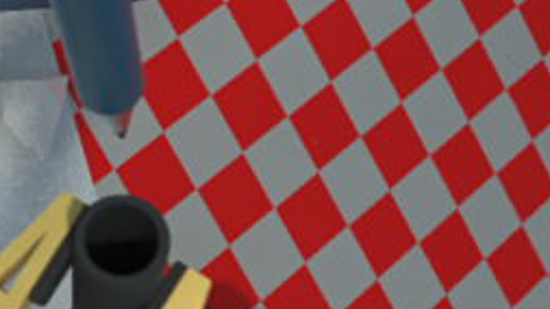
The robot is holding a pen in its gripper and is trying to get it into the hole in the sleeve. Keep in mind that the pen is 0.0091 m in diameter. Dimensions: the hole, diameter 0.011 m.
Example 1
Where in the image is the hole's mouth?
(121, 239)
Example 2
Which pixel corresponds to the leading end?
(122, 135)
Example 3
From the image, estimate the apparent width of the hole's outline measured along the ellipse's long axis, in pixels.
77 px
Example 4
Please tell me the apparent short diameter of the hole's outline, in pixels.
72 px
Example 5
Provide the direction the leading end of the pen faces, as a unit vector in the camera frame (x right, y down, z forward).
[0.18, 0.32, 0.93]
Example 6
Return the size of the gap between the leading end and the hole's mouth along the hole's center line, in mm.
6.8 mm
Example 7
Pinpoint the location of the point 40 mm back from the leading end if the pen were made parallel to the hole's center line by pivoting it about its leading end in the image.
(135, 13)
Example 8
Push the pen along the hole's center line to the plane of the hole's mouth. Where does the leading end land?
(120, 152)
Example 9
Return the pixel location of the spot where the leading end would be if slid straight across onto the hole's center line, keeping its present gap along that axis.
(123, 225)
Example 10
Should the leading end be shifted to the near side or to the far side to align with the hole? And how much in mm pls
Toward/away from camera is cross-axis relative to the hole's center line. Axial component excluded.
near side, 13.3 mm
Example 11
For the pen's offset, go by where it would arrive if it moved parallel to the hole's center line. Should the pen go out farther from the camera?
No
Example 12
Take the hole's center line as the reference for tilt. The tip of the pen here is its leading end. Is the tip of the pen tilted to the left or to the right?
The tip is tilted to the right.
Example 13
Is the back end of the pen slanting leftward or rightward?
It slants leftward.
